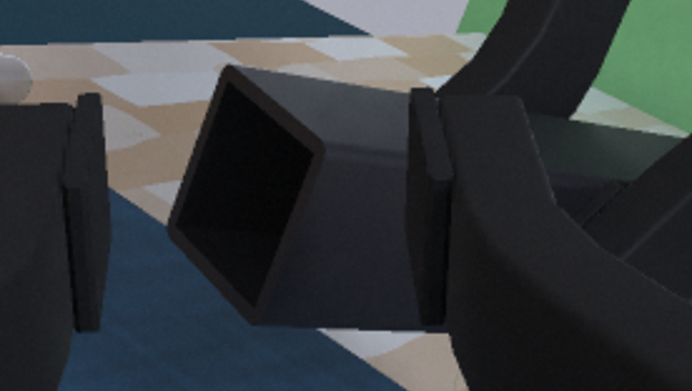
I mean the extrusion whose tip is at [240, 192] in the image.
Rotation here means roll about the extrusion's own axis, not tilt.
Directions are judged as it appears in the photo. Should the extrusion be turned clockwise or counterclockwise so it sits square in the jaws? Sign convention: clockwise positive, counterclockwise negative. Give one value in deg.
-2
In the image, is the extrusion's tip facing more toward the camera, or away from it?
toward
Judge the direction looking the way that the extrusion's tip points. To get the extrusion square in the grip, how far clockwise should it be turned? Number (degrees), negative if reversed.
+2
